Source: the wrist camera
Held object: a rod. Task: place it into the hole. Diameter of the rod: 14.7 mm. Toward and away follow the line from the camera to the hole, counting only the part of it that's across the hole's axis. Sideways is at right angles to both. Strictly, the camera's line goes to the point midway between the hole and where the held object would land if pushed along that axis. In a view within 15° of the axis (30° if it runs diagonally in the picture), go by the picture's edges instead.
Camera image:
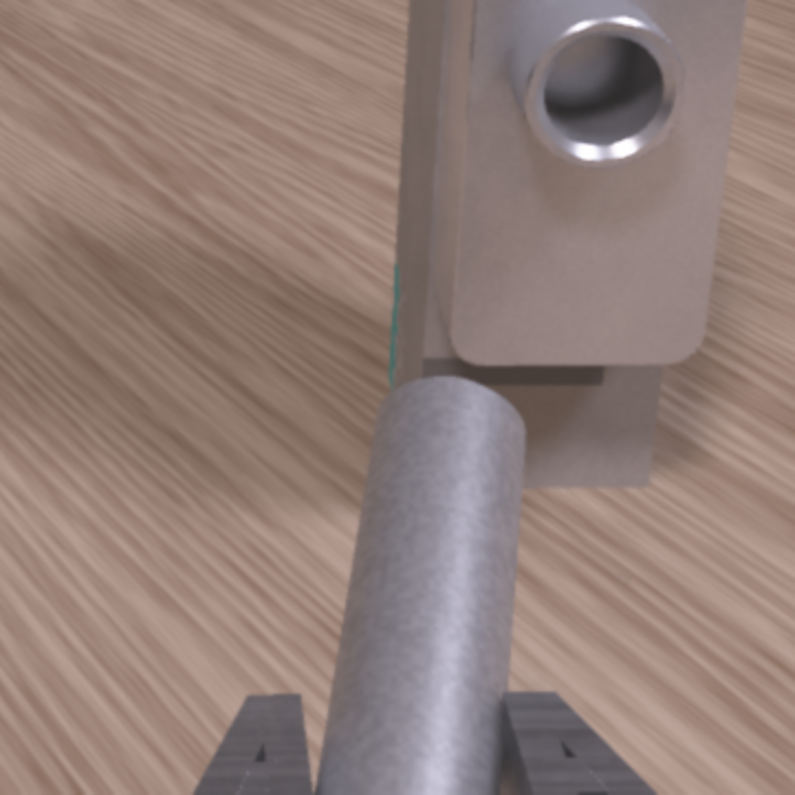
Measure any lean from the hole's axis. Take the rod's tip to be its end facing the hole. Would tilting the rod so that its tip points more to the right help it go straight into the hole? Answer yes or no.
no
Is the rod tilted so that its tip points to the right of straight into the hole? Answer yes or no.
yes
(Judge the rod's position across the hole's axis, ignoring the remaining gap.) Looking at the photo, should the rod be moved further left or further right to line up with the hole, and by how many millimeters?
Further right, 32.2 mm
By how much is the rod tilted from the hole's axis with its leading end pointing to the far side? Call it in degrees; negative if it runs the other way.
-9
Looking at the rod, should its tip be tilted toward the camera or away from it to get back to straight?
away
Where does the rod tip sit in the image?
(452, 413)
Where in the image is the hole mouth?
(606, 95)
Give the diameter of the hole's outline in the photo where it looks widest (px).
123
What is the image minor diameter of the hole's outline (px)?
108
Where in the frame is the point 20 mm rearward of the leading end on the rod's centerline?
(432, 585)
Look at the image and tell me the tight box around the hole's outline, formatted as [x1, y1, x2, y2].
[545, 39, 666, 150]
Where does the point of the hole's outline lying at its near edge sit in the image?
(583, 45)
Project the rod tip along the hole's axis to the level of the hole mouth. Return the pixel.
(362, 107)
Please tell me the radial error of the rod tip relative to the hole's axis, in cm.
3.52
